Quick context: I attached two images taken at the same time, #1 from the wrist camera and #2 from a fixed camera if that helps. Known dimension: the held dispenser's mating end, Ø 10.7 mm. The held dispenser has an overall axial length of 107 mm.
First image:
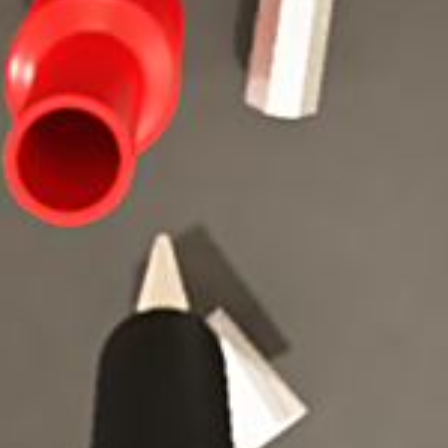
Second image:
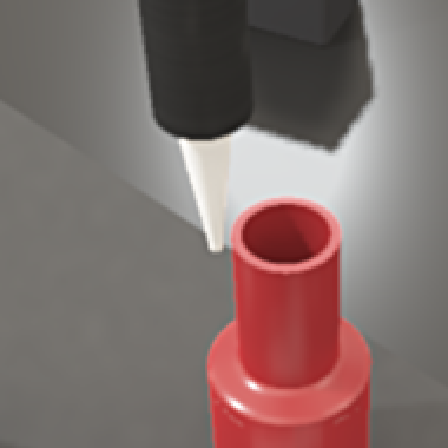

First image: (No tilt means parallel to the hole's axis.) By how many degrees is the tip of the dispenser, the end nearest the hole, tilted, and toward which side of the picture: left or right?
3° to the left

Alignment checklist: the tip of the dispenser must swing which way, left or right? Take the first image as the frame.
right

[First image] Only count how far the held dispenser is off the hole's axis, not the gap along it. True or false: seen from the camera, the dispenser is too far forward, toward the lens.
False

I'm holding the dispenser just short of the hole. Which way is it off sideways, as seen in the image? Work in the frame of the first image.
Right.

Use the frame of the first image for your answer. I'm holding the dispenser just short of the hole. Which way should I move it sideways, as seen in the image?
Left.

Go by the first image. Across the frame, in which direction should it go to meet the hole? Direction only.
left
